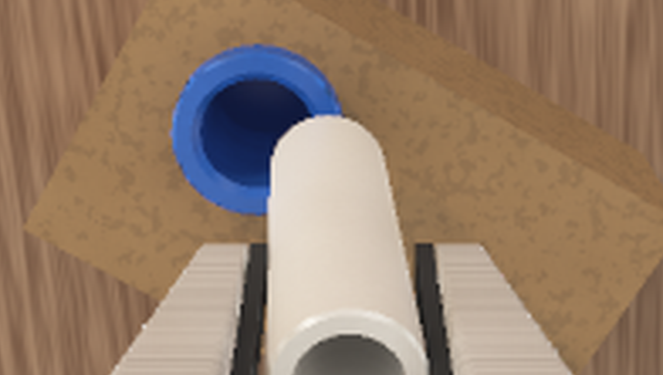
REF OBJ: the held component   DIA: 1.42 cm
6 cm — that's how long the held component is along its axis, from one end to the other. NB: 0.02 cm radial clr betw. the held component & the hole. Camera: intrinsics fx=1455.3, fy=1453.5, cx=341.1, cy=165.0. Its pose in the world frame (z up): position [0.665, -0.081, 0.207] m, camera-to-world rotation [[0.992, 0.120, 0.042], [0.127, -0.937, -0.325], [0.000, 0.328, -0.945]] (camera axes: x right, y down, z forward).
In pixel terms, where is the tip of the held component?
x=327, y=170
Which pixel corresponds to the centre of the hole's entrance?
x=257, y=136
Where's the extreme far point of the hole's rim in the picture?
x=252, y=190
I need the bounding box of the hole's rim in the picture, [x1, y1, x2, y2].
[199, 81, 314, 190]
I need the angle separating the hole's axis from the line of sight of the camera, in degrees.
18°
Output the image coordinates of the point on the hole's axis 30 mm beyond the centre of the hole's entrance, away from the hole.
x=241, y=223
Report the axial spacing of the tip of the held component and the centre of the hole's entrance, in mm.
4.0 mm
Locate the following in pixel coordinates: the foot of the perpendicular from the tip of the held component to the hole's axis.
x=255, y=146
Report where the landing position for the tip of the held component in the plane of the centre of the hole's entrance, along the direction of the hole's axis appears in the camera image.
x=328, y=160
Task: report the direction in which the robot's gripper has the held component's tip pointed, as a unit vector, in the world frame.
[-0.04, -0.03, -1.00]
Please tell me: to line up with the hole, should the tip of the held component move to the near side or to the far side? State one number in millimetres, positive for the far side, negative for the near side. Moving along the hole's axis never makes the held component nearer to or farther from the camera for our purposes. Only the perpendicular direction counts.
-2.2
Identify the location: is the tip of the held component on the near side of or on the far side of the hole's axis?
Far side
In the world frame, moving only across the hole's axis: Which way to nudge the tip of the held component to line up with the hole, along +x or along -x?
-x
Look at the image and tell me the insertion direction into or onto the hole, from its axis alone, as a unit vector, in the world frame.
[0.00, 0.00, -1.00]
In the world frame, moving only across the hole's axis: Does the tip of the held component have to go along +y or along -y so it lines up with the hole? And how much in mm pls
+y, 2.0 mm
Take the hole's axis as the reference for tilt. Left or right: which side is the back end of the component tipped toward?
Right
